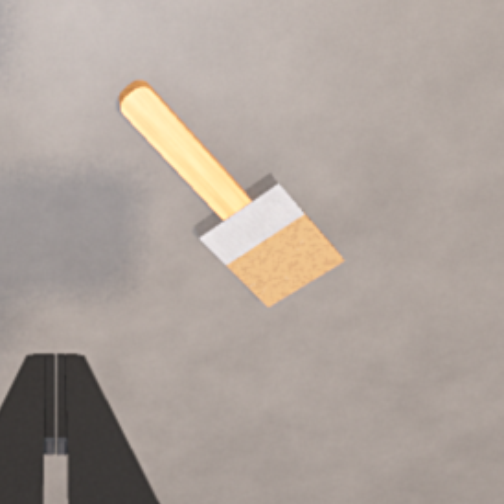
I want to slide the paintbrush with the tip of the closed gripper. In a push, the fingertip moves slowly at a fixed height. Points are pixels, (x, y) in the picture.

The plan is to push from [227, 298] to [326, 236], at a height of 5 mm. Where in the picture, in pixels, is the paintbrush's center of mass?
[240, 211]

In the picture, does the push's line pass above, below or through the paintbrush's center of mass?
Below it

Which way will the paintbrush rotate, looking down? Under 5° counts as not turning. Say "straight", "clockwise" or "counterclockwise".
counterclockwise
